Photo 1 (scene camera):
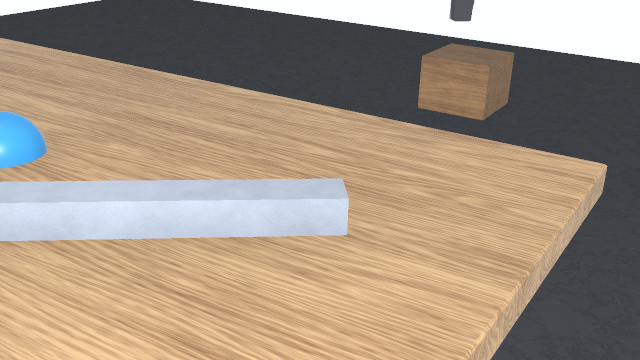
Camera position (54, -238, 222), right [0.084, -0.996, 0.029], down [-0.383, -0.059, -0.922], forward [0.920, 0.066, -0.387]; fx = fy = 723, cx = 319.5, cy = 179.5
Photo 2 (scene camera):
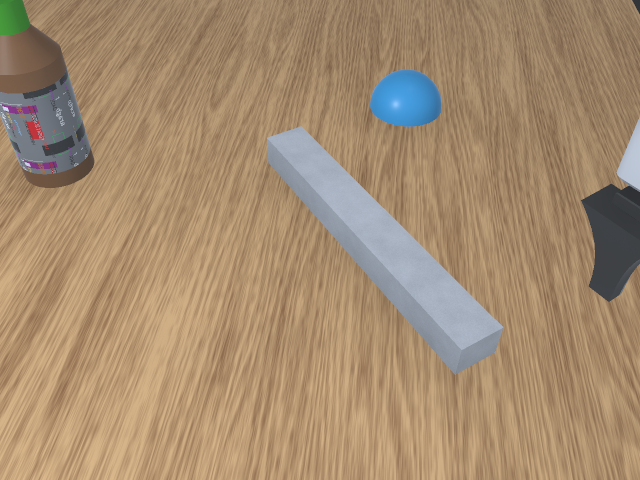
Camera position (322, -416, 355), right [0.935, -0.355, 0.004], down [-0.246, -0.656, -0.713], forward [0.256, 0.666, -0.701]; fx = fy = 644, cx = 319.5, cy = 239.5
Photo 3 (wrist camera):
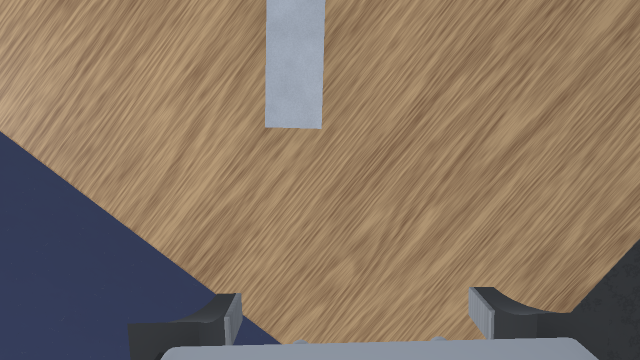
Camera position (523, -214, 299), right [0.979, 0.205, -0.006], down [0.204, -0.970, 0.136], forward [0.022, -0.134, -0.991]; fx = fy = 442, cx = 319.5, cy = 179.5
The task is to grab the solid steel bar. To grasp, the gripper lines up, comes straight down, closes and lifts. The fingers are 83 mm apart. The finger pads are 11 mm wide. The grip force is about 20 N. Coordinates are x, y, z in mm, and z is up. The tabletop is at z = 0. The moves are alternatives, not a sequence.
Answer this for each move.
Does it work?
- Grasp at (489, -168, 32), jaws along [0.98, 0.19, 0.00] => No.
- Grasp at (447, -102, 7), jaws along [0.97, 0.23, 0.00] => No.
